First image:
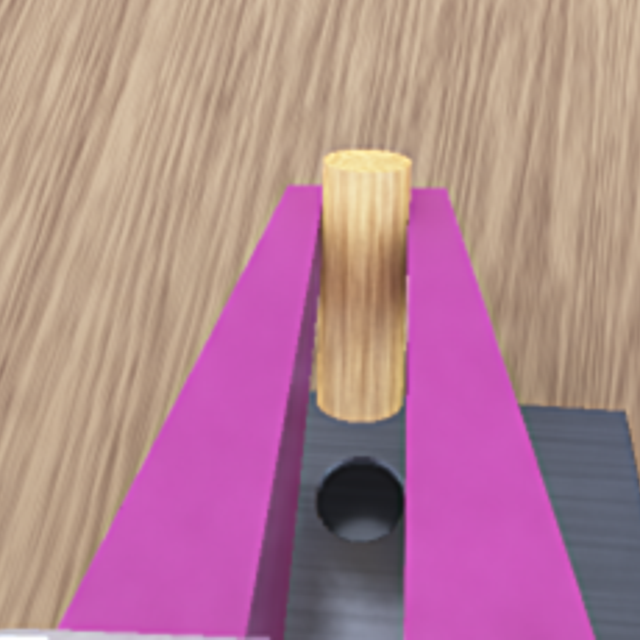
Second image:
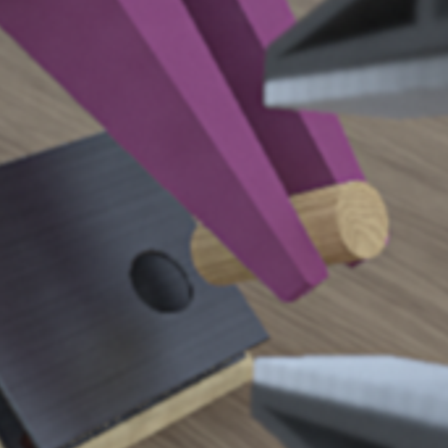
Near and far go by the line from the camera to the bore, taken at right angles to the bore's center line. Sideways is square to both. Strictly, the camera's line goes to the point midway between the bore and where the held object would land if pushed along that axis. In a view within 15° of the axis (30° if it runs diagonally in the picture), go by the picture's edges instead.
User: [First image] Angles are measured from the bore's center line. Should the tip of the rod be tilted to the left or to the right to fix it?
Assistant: The tip should be tilted to the right.
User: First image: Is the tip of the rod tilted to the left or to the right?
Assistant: The tip is tilted to the left.
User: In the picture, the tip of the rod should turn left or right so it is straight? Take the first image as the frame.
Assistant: right
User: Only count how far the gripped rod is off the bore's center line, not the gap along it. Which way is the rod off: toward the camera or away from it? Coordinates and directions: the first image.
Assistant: Away from the camera, 3.8 mm.
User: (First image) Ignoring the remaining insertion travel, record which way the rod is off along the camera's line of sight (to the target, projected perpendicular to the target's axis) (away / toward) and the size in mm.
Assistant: Away, 3.8 mm
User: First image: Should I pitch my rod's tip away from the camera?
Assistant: Yes.
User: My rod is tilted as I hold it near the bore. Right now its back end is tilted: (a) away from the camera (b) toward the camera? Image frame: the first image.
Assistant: a
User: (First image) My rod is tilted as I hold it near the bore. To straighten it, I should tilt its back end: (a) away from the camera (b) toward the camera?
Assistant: b
